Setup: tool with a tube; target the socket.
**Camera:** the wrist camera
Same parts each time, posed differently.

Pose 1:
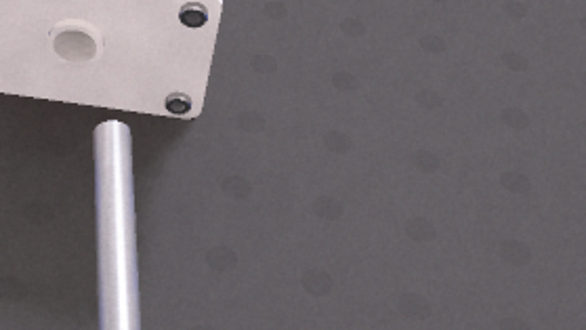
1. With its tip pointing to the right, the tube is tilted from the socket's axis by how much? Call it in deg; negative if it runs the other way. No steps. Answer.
-9

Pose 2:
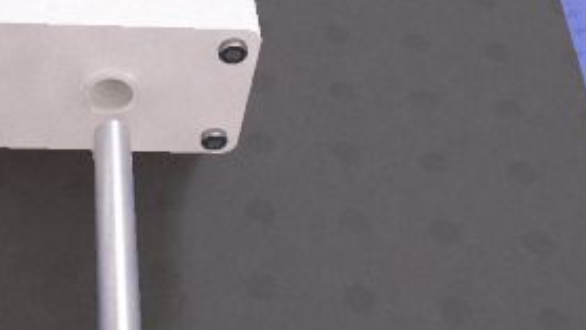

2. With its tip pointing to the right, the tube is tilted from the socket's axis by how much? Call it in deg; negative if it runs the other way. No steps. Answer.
0
